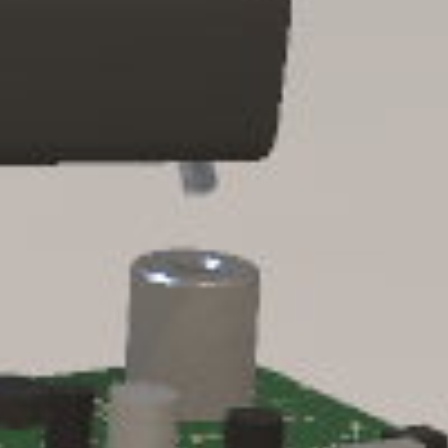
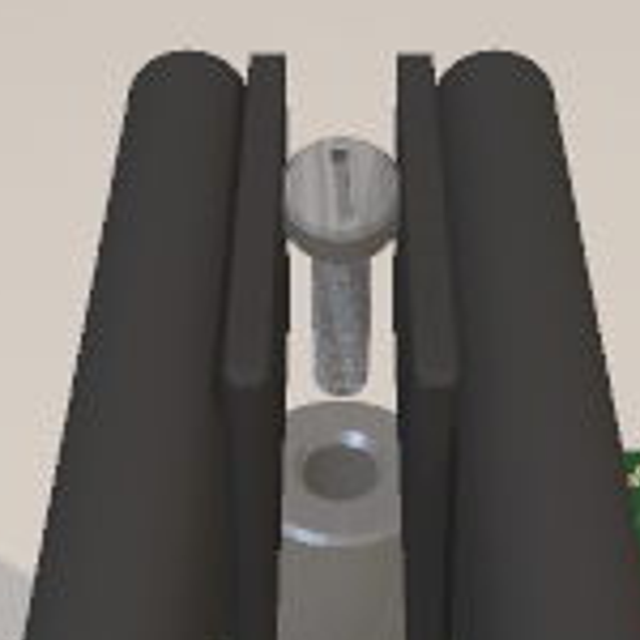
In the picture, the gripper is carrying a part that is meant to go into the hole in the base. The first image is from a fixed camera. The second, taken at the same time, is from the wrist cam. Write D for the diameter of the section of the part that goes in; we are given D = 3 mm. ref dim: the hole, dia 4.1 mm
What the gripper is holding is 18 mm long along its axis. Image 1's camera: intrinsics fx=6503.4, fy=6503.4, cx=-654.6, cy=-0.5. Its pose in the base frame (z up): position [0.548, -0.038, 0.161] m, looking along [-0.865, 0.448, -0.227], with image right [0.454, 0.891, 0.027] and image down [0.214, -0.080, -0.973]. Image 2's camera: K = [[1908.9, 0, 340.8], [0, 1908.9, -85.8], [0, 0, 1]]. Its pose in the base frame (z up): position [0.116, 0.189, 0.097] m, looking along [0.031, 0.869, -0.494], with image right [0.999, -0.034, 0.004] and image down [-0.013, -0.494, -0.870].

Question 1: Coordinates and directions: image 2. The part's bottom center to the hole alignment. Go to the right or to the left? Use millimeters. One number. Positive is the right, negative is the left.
0
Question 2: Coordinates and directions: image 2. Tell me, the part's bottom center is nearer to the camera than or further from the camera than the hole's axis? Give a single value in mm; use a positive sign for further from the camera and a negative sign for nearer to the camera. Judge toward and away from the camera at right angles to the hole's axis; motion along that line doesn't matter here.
0
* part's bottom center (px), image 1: [201, 188]
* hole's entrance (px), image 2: [340, 465]
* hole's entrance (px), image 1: [196, 265]
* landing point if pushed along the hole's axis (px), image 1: [196, 265]
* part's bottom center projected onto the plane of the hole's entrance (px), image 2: [340, 464]
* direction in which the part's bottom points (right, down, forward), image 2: [0.00, 0.67, 0.74]
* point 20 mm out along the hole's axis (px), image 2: [341, 169]
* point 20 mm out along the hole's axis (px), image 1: [209, 30]
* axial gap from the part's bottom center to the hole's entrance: 7 mm
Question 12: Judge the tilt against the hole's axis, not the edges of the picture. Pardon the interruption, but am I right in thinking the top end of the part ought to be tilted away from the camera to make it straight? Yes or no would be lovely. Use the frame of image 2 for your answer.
Yes
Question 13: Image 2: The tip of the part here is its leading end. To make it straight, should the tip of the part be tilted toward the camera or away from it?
The tip should be tilted 18° toward the camera.
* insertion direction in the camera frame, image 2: [0.00, 0.87, 0.49]
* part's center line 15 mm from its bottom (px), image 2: [341, 216]
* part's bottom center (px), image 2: [341, 373]
